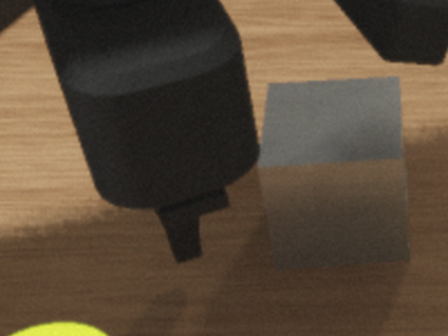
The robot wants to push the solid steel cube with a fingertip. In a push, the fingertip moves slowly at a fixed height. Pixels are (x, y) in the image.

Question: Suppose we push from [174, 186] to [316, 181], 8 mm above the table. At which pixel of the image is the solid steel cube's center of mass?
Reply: [338, 171]

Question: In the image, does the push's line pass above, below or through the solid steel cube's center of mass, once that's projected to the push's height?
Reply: Above it

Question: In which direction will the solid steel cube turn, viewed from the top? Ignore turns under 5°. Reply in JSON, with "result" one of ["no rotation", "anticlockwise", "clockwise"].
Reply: {"result": "clockwise"}
